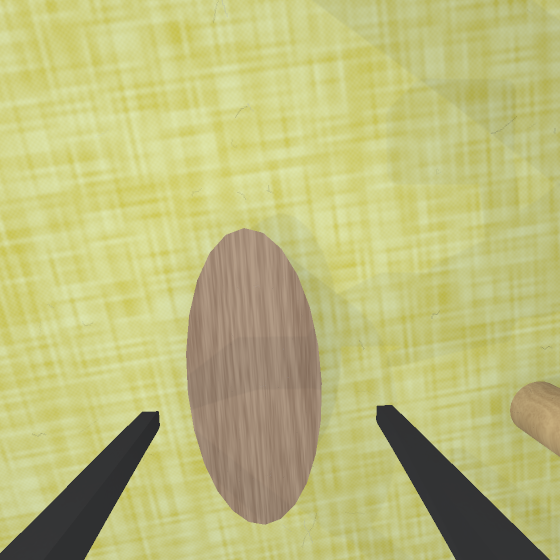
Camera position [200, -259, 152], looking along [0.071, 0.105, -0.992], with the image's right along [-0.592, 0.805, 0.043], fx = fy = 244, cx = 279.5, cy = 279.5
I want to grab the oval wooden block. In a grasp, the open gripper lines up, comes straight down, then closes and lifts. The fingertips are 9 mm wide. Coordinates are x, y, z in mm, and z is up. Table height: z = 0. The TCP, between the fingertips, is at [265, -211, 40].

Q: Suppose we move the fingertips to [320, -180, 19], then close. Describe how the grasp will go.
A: It slips out as the fingers close.

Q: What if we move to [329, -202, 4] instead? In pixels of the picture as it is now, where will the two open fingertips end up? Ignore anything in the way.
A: [141, 463] and [304, 457]

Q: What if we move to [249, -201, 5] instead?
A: [212, 369] and [380, 366]

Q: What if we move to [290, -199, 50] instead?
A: [140, 491] and [372, 482]

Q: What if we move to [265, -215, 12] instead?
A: [174, 384] and [352, 380]

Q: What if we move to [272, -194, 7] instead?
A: [199, 406] and [368, 402]

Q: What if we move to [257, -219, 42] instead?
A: [152, 399] and [375, 394]

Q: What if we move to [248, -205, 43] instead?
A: [187, 402] and [411, 396]
